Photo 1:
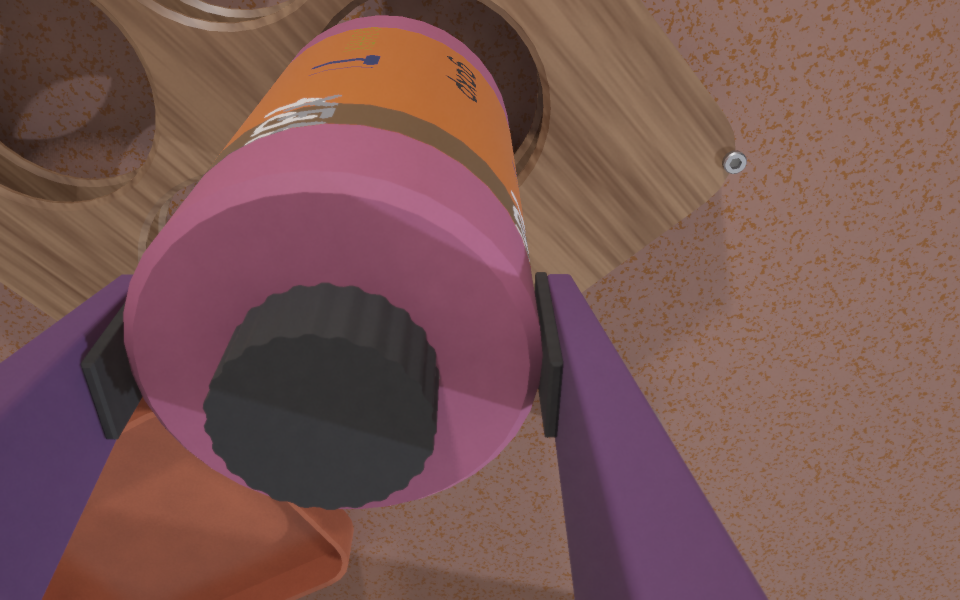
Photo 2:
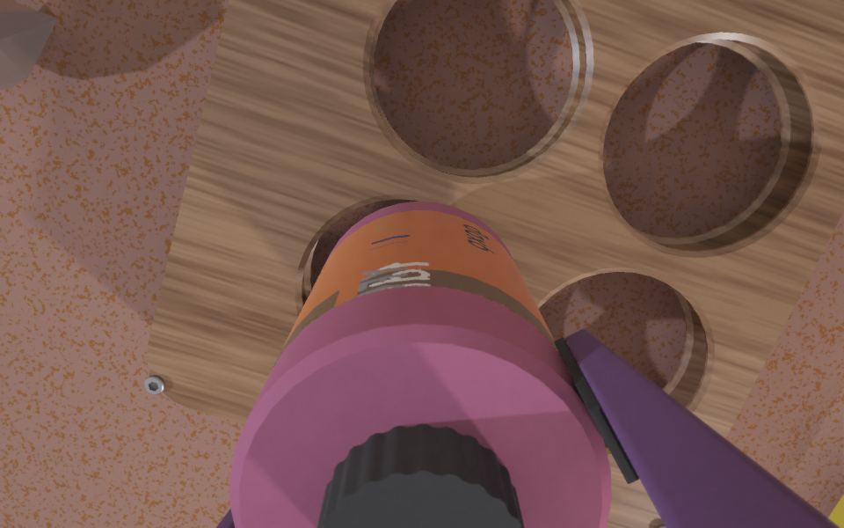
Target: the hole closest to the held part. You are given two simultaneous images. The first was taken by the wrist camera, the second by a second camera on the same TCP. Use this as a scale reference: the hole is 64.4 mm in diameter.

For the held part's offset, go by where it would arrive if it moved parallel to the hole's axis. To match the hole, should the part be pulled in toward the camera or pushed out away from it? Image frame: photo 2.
Pushed out

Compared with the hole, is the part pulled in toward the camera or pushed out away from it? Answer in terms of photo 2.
Pulled in

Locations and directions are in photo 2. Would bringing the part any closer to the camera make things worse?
Yes

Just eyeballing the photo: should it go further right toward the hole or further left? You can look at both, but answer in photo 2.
It should go further left.

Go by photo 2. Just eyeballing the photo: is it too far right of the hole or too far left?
It's too far right.

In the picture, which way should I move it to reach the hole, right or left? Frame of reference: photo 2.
left
